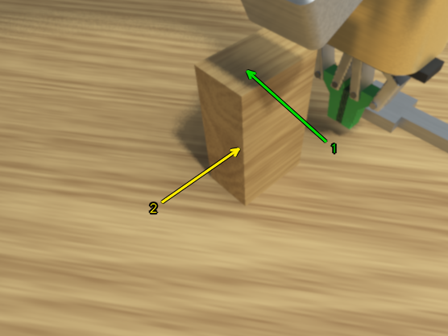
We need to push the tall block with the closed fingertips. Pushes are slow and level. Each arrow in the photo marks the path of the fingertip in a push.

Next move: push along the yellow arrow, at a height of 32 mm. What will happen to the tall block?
It slides along with almost no turn.
